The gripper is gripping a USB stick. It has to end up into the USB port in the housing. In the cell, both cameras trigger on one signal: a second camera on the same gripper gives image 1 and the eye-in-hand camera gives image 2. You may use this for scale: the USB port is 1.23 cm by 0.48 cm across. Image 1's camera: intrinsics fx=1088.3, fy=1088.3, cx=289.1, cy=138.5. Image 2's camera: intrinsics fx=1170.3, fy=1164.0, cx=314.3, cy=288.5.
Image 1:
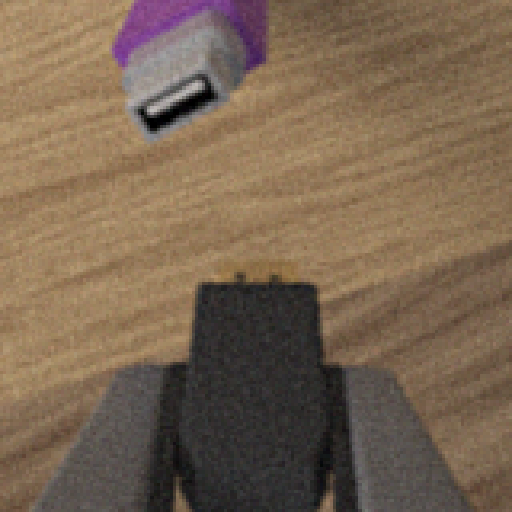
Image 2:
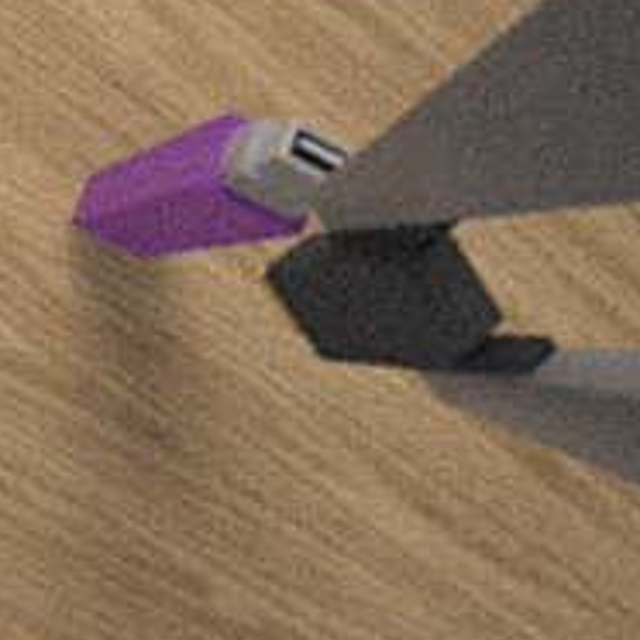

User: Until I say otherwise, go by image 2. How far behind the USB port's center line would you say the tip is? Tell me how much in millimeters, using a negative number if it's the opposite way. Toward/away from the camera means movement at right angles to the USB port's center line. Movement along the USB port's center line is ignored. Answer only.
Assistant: -15.6
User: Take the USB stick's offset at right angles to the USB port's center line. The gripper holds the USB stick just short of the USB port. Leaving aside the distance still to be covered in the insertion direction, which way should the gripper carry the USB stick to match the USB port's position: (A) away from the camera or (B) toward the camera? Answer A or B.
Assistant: A
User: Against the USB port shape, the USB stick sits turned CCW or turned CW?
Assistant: CW
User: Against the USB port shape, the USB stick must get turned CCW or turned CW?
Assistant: CCW
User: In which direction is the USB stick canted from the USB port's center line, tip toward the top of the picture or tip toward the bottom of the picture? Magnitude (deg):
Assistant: 0°
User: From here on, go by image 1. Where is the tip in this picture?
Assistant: (257, 273)
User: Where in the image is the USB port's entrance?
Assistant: (177, 103)
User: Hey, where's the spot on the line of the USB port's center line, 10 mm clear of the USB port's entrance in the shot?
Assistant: (172, 125)
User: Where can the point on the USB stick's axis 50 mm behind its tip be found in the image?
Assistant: (254, 485)
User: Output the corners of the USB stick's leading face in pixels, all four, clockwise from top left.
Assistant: (218, 259), (297, 260), (296, 286), (218, 285)
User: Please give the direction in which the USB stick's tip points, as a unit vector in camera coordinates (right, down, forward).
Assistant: [-0.02, -0.35, 0.94]
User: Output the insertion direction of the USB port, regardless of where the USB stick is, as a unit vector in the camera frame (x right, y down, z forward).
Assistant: [-0.02, -0.35, 0.94]
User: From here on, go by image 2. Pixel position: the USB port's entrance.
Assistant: (324, 157)
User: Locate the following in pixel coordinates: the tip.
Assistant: (284, 298)
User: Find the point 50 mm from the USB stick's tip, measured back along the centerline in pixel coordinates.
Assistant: (448, 294)
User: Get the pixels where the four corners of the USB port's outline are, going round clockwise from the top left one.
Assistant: (299, 128), (359, 161), (349, 186), (288, 153)
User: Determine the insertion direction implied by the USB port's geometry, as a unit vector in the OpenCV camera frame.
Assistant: [-0.41, 0.02, 0.91]
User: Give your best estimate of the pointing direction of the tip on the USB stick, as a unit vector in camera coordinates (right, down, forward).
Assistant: [-0.41, 0.02, 0.91]
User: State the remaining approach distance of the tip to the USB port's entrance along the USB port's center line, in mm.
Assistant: 10.1 mm
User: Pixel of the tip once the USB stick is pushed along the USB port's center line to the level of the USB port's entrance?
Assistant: (261, 298)
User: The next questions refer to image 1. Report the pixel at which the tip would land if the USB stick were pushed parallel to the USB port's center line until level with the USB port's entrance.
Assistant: (258, 244)
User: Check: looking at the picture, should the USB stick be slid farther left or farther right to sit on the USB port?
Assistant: Farther left
